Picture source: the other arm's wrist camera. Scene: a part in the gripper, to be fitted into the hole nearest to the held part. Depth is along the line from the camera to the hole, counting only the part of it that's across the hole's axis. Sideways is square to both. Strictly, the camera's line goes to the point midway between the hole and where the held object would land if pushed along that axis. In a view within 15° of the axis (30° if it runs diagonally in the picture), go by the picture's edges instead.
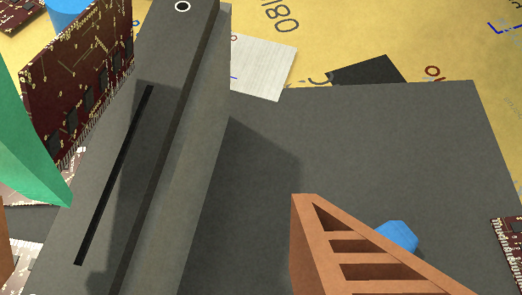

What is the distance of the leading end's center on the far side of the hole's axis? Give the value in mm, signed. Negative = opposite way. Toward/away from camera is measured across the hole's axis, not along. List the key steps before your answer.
Leading end at [95, 120], hole at [117, 166]
Gap along the axis ≈ 18.0 mm
Pushed straight in, it lands at [105, 148]
Its miss has a component of 20.3 px further from the camera
Scale that way ≈ 2.03 px/mm
Offset = 20.3 / 2.03 = 10.0 mm
Answer: 10.0
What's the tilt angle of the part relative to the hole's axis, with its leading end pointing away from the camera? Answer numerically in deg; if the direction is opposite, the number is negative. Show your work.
Leading end at [95, 120]
30 mm back along its center line: [88, 45]
If it were straight, that would be at [75, 62]
The difference has a component of 17.3 px further from the camera
At about 2.19 px/mm, that's 17.3 / 2.19 = 7.9 mm
Its top leans asin(7.9 / 30) = 15° that way, so its leading end points nearer to the camera
Answer: -15
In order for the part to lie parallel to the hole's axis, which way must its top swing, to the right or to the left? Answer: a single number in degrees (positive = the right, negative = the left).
-11
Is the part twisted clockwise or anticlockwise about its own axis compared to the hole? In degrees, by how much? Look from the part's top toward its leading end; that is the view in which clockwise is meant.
anticlockwise, 1°
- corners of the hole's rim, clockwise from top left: [146, 85], [153, 86], [82, 265], [73, 263]
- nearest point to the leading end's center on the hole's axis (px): [108, 139]
